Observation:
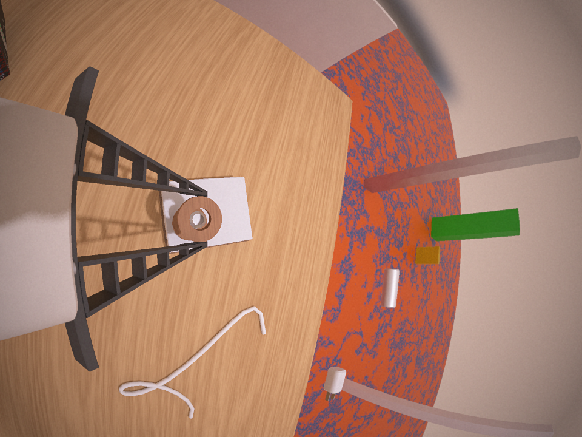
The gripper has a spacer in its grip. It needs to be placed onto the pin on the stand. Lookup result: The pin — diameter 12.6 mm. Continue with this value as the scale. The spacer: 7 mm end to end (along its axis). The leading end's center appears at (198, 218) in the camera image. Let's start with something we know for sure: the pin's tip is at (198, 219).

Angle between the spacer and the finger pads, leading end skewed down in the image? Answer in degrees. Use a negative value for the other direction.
-5

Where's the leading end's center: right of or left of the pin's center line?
left

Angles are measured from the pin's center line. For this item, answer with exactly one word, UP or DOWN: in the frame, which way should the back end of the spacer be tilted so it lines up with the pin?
UP
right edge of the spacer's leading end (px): (219, 219)
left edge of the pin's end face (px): (192, 219)
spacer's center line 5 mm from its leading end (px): (199, 219)
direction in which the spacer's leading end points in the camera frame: [-0.55, -0.09, 0.83]
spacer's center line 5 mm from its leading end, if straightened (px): (199, 217)
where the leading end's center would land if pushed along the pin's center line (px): (196, 219)
